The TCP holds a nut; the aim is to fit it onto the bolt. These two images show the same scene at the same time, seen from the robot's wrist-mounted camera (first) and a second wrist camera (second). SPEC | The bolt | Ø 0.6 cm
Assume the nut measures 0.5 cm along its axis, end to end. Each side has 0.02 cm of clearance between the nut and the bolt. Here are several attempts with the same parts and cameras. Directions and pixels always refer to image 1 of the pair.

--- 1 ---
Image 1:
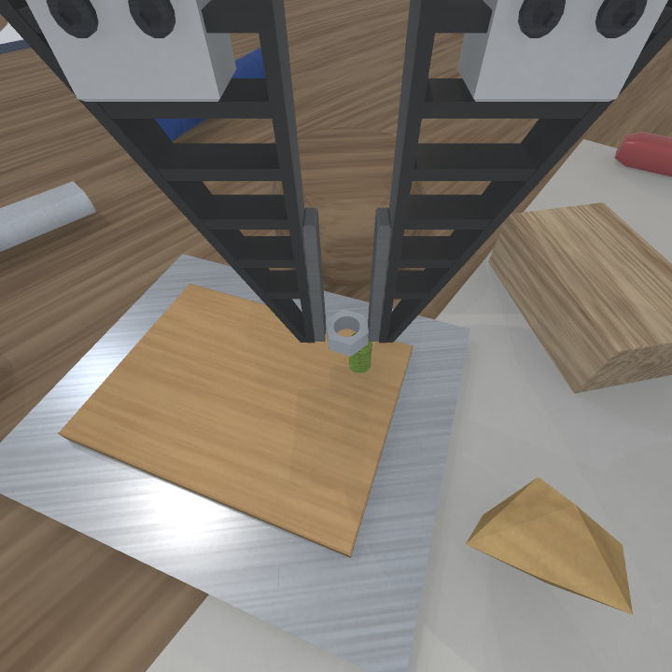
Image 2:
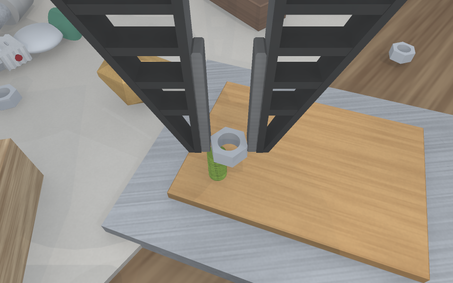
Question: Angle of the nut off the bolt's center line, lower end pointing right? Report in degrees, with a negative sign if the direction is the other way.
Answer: 0

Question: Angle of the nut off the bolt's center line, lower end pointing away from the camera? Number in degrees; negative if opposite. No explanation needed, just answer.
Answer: 0

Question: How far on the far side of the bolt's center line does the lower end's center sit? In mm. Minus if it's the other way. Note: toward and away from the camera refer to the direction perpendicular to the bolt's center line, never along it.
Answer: 0.1
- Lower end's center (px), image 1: (346, 339)
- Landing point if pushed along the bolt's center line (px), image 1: (346, 339)
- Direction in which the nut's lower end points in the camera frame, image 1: [0.00, 0.62, 0.79]

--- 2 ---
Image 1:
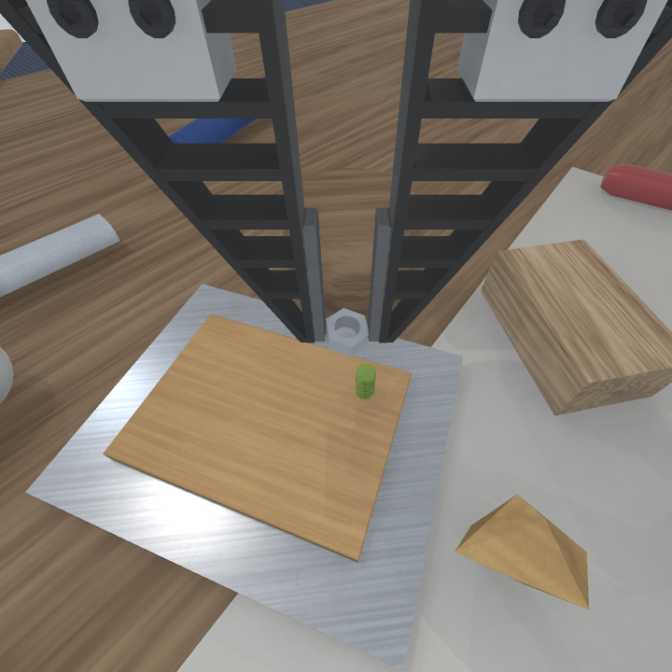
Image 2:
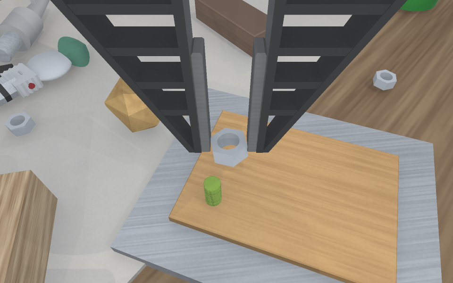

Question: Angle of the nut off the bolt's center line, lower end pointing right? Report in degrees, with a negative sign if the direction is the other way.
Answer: -6

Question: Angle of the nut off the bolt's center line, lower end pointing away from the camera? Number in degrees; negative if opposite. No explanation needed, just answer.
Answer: 5

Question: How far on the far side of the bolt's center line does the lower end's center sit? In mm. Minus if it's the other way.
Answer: -0.5
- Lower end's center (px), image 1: (345, 337)
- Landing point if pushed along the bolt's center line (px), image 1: (345, 372)
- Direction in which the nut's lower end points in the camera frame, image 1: [-0.09, 0.54, 0.84]

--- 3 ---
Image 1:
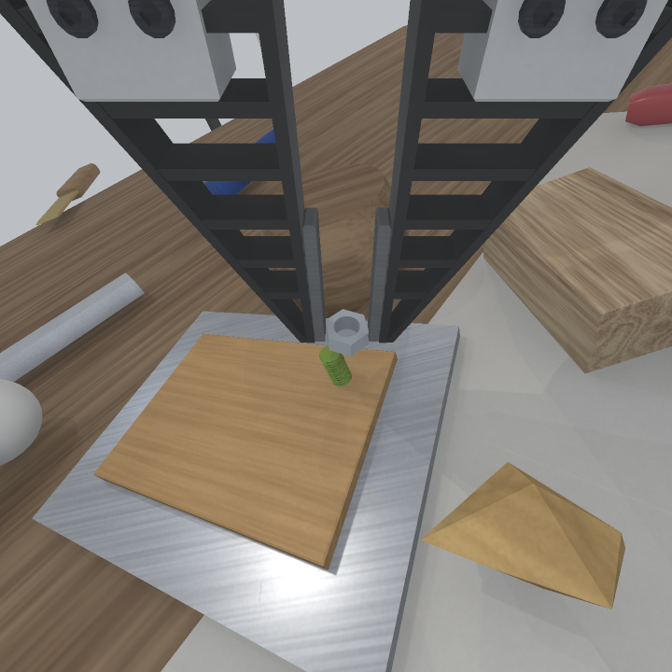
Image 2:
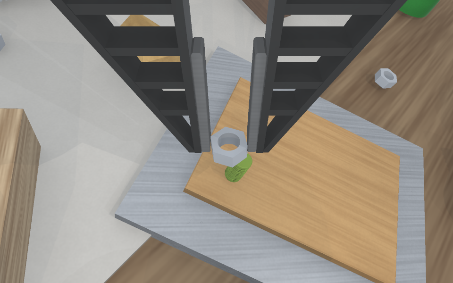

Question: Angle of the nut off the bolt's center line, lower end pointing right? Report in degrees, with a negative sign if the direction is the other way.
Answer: -13

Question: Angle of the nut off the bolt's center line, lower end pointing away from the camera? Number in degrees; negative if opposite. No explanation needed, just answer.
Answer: 12
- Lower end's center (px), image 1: (346, 339)
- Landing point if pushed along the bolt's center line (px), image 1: (350, 347)
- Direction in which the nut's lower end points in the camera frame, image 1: [0.00, 0.62, 0.79]

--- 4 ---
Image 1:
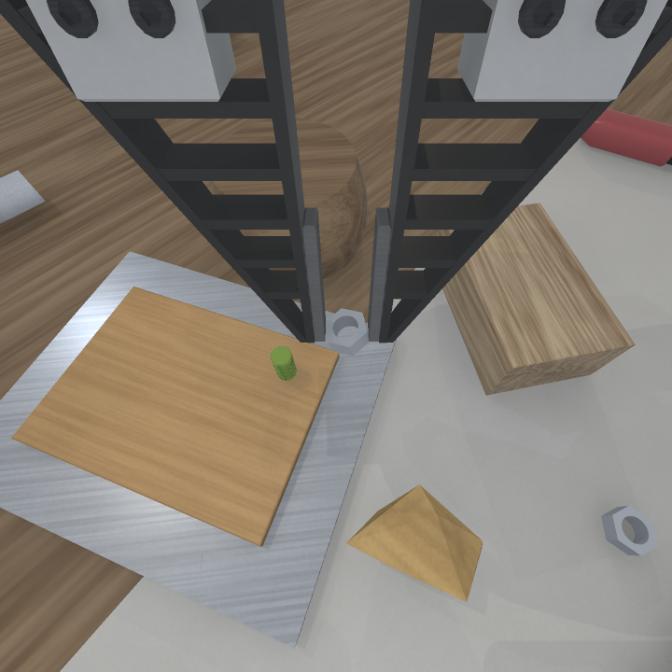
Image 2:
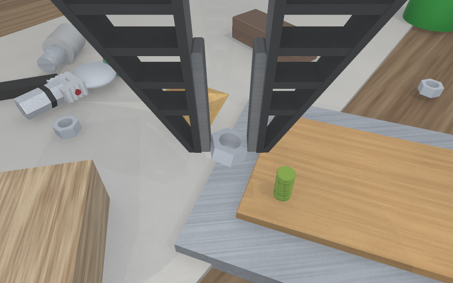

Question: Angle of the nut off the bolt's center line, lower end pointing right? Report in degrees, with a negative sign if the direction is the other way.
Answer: 11
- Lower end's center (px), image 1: (349, 337)
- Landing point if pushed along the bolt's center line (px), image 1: (349, 353)
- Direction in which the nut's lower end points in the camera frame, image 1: [0.19, 0.48, 0.85]
